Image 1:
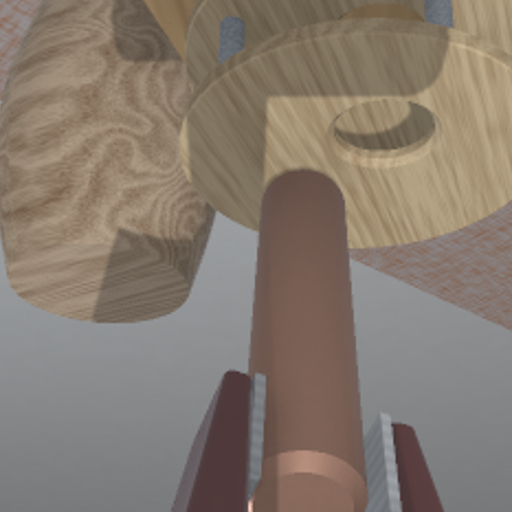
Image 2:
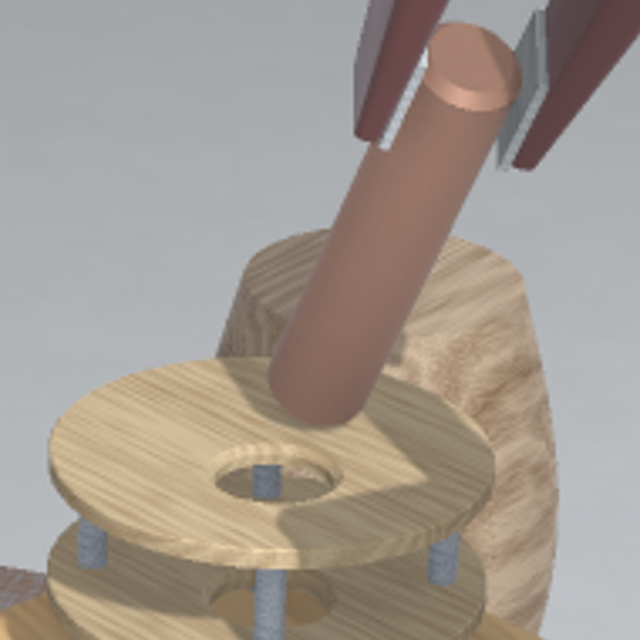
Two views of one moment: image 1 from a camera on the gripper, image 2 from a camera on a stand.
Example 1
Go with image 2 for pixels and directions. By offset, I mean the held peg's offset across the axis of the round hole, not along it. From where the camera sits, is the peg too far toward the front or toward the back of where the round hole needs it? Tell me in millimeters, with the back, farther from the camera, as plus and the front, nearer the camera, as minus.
+22.9 mm
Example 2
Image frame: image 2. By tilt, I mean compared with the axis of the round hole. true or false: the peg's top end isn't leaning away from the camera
true
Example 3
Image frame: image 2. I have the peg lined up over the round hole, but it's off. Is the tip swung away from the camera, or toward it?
Away from the camera.
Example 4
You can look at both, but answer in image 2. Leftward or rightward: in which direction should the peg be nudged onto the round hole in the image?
Leftward
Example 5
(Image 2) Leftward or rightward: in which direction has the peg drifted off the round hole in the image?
Rightward
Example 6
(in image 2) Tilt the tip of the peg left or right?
Right
